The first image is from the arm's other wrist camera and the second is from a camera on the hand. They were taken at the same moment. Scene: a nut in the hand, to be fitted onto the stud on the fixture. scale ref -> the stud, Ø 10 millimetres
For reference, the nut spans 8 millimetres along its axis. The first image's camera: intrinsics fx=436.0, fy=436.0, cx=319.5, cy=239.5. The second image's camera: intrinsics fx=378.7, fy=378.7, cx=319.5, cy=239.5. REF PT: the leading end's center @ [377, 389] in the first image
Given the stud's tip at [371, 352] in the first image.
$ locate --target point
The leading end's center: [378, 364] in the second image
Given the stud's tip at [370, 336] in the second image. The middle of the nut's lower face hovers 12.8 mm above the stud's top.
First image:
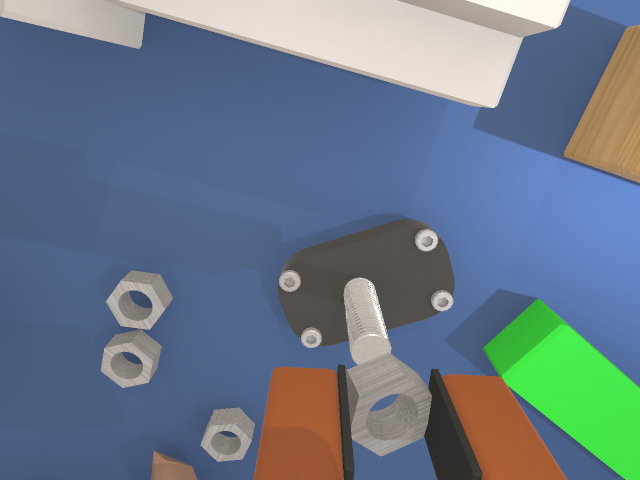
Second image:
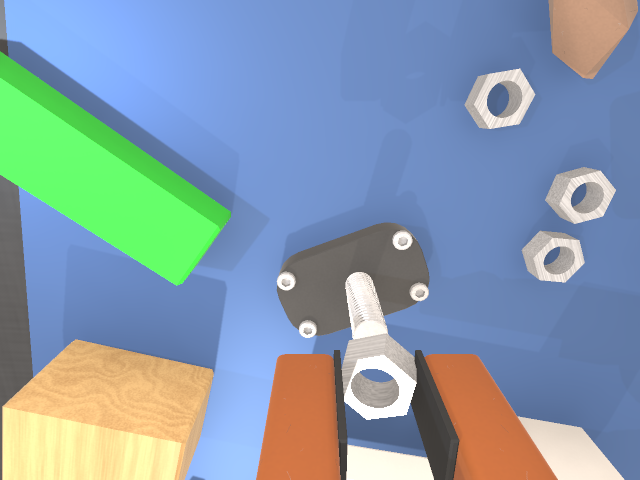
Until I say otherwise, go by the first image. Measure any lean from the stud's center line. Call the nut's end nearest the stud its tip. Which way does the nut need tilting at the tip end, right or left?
Right

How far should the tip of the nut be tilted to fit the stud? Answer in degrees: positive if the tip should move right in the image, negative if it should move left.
+13°

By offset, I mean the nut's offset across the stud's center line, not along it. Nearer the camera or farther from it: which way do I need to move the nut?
Nearer the camera.
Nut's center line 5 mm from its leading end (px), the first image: [386, 405]
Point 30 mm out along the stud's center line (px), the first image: [390, 450]
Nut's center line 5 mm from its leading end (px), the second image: [376, 378]
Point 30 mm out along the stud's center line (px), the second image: [390, 421]
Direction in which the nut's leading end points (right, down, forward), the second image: [0.22, -0.34, 0.91]
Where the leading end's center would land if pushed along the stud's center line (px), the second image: [371, 334]
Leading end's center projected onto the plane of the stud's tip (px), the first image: [370, 354]
